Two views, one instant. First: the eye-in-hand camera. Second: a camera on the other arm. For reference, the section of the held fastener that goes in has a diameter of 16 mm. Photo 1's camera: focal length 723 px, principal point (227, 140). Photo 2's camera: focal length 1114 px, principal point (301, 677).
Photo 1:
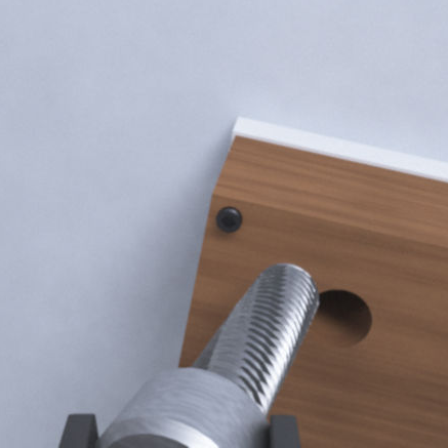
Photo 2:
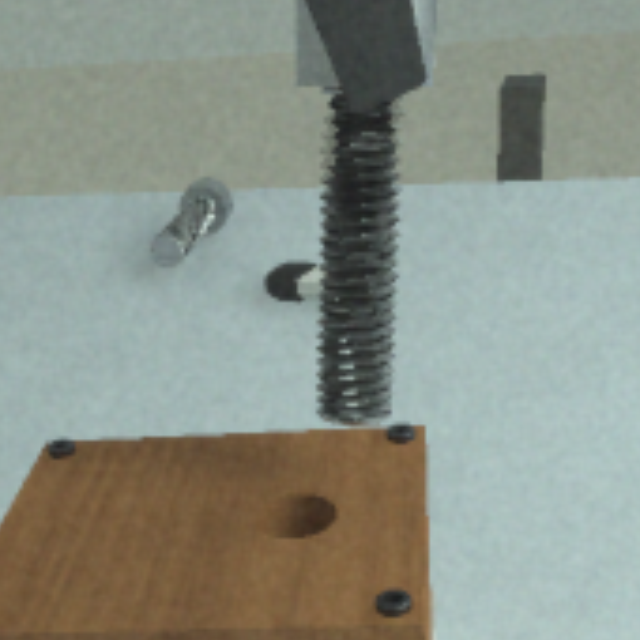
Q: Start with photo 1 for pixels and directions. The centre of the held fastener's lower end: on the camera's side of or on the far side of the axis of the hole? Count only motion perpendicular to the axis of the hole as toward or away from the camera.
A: Camera's side
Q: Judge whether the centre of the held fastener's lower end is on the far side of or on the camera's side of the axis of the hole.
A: Camera's side
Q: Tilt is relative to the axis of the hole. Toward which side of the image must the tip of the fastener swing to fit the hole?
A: Left
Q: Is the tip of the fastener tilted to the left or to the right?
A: The tip is tilted to the right.
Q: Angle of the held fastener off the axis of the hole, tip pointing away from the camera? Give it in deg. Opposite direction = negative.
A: 6.9
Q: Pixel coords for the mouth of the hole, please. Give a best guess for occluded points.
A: (337, 319)
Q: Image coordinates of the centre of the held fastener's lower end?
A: (286, 293)
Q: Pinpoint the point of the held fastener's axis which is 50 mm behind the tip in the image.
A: (219, 407)
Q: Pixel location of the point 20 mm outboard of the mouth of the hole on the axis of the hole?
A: (338, 366)
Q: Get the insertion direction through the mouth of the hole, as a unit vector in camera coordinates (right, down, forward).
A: [0.13, -0.32, 0.94]
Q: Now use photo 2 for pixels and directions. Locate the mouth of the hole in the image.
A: (294, 516)
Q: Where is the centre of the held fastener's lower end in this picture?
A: (353, 415)
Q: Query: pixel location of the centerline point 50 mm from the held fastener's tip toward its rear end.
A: (362, 147)
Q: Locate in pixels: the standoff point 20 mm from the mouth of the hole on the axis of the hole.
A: (284, 427)
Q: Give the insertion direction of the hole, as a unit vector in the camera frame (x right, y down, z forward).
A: [0.09, 0.77, 0.63]
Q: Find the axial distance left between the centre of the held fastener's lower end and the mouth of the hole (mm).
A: 14 mm
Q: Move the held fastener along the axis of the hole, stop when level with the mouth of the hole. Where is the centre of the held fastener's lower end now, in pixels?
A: (358, 477)
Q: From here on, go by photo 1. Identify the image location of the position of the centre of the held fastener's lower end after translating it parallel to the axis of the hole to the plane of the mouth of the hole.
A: (290, 264)
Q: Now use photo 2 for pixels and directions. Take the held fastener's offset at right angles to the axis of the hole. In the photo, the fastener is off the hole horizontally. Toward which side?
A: The right side
